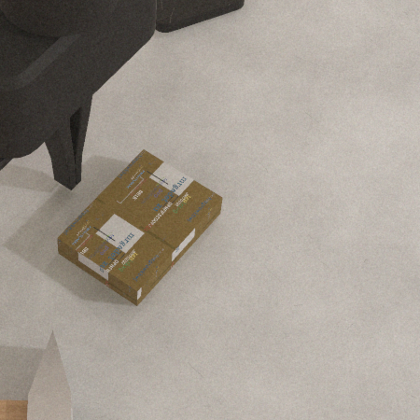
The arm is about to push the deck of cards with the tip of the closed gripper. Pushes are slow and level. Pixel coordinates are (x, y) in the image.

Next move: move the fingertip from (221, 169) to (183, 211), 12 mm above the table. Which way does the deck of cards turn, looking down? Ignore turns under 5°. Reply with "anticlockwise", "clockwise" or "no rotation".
clockwise
